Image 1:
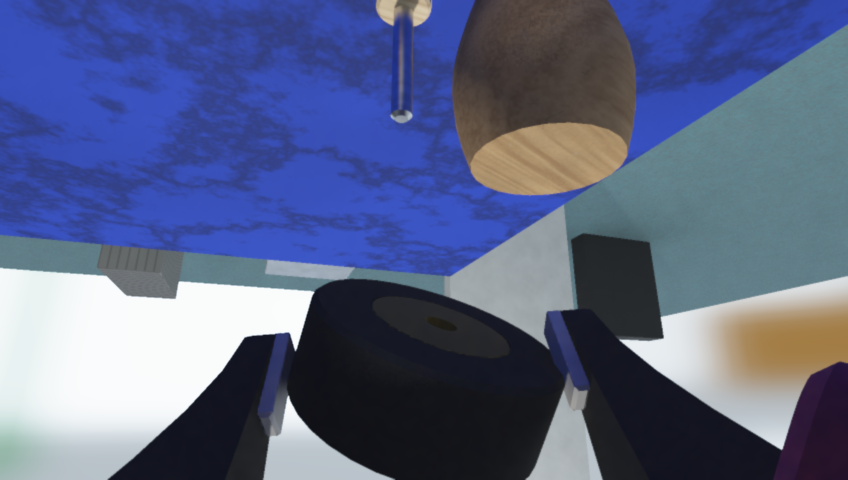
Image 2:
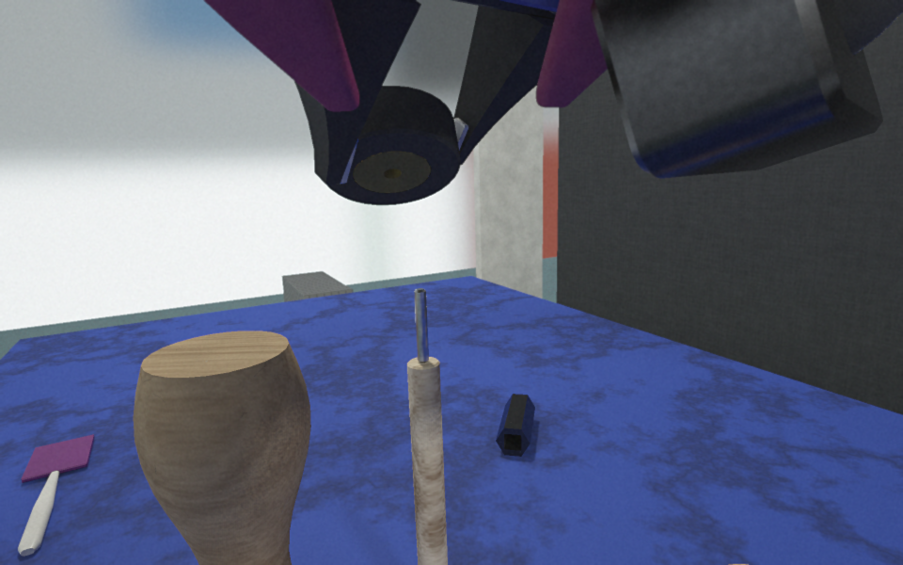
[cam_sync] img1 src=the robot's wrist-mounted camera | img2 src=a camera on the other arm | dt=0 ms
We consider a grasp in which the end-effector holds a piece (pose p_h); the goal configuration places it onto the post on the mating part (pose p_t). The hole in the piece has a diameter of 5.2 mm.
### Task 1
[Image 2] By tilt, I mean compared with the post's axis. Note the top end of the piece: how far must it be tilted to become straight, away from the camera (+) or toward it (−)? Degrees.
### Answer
-31°
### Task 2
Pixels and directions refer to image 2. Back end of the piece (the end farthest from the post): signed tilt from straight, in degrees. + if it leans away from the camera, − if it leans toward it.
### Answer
31°
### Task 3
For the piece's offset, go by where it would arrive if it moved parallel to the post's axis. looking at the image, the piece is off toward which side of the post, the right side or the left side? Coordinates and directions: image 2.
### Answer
the left side
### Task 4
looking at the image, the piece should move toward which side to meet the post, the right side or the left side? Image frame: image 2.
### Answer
the right side
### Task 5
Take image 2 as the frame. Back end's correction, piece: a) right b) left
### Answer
a
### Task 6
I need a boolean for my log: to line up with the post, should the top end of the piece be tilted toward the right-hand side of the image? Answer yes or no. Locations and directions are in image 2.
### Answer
yes
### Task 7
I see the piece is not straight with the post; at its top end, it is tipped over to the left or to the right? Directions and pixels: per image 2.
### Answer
It is tipped to the left.
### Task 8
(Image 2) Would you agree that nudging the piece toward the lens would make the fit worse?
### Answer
Yes
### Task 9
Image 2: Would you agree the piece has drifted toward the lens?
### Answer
Yes
